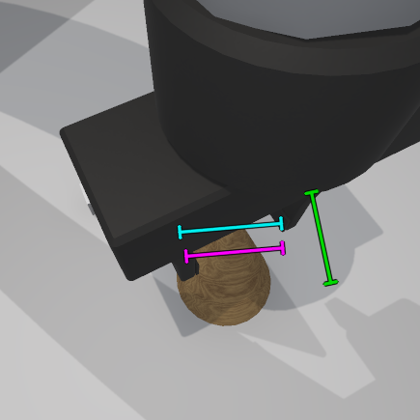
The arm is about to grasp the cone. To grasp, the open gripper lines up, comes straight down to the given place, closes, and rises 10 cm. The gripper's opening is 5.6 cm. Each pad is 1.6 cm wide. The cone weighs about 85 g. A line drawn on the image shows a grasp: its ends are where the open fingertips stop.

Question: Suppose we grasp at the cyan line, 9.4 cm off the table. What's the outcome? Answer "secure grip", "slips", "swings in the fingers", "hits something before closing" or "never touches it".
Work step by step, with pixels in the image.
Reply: Open fingertips: (179, 232) and (281, 223)
Way in: clear.
The fingers overlap it by 0.5 cm from their tips.
Width at the pads: 0.8 cm
Once gripped, the pads press on it about 20° from head-on.
Weight: about 85 g
Center of mass: (226, 266), 0.0 cm horizontally from the middle of where it's gripped
The pads can hold that.
Answer: secure grip
